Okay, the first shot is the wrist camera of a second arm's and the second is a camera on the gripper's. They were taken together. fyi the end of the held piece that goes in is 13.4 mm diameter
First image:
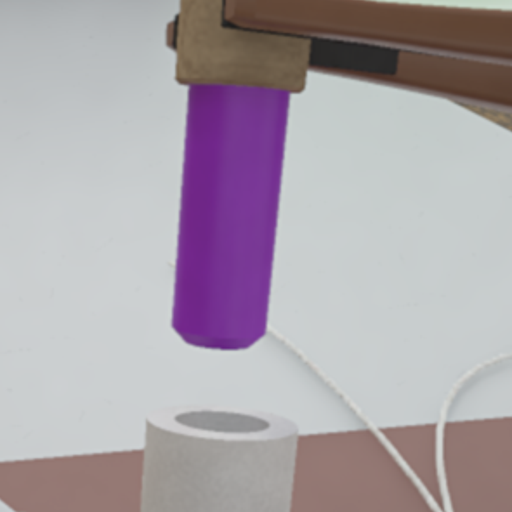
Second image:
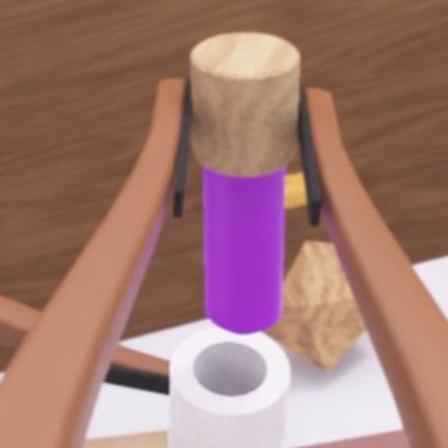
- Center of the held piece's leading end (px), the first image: [217, 343]
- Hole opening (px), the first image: [222, 421]
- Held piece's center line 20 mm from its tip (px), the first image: [230, 195]
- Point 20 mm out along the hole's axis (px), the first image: [233, 278]
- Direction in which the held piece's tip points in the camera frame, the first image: [-0.07, 0.95, 0.32]
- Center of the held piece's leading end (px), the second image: [243, 317]
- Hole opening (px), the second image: [230, 368]
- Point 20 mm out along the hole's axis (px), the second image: [235, 277]
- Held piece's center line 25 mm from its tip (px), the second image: [244, 195]
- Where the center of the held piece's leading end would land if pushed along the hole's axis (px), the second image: [240, 364]
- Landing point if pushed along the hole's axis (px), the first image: [211, 418]

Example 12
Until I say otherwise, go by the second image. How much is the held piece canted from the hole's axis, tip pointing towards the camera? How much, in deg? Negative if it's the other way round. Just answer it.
0

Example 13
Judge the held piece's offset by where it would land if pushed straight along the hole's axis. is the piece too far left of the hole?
no

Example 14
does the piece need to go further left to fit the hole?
yes

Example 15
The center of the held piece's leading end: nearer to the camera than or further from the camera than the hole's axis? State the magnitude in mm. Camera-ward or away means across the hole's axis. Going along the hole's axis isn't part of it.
1.0 mm further

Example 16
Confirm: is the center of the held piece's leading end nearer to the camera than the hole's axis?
No

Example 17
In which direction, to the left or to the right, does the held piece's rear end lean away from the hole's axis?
Left

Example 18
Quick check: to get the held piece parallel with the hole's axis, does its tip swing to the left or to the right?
Left

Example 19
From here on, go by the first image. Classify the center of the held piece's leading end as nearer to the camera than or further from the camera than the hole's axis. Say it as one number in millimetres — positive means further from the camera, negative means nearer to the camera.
1.5

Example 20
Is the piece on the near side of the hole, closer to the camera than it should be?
No

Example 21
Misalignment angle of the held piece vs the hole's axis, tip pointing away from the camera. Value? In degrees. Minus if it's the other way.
2
